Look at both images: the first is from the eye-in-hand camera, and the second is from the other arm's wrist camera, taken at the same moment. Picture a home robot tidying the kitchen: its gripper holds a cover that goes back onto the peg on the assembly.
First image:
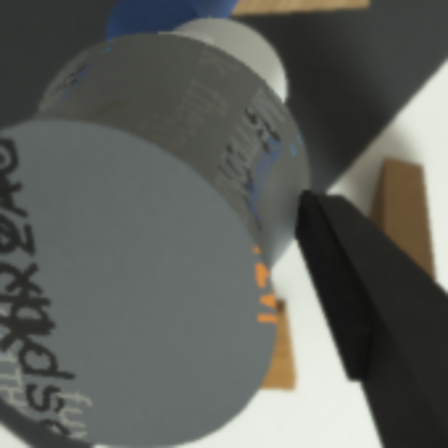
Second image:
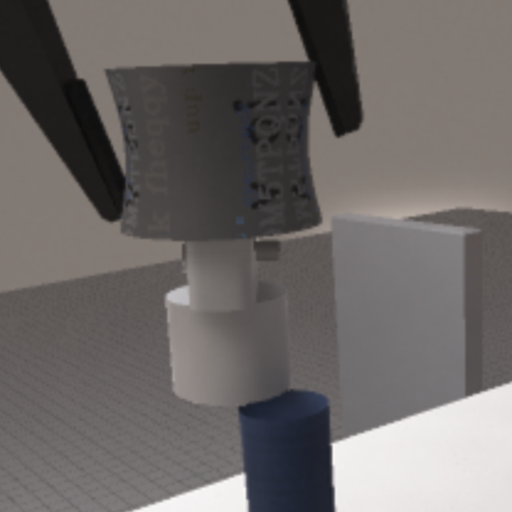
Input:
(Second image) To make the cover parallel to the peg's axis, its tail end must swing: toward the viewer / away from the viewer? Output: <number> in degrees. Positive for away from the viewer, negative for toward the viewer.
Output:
0
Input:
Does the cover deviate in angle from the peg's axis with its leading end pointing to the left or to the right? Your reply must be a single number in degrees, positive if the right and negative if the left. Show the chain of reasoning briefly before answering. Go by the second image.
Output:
Leading end at (232, 387)
50 mm back along its center line: (215, 115)
If it were straight, that would be at (206, 115)
The difference has a component of 9.1 px to the right
At about 5.75 px/mm, that's 9.1 / 5.75 = 1.6 mm
Its tail end leans asin(1.6 / 50) = 2° that way, so its leading end points to the left
Answer: -2
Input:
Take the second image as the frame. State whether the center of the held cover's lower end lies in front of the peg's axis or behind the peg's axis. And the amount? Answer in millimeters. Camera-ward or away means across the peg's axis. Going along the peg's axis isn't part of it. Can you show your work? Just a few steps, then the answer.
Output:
The second image: leading end at (232, 387), peg at (283, 404)
The first image: leading end at (216, 83), peg at (155, 37)
Let g be the gap along the axis, d the offset away from the second image's camera, and s the offset to the right in the second image
s ≈ -9.2 mm
In the second image it looks 4.1 mm out along the axis: 0.94 g + 0.33 d + 0.01 s = 4.1
In the first image it looks 12.4 mm across the axis (right is positive): 0.77 d - 0.64 s = 12.4
Solving: g = 1.5 mm, d = 8.5 mm
Answer: Behind, 8.5 mm
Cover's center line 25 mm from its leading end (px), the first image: (176, 149)
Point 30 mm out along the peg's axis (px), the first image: (96, 104)
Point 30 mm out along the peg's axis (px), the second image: (270, 241)
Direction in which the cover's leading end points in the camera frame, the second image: [0.03, 0.95, 0.31]
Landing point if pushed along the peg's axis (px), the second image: (233, 394)
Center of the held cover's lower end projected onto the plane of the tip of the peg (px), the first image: (218, 80)
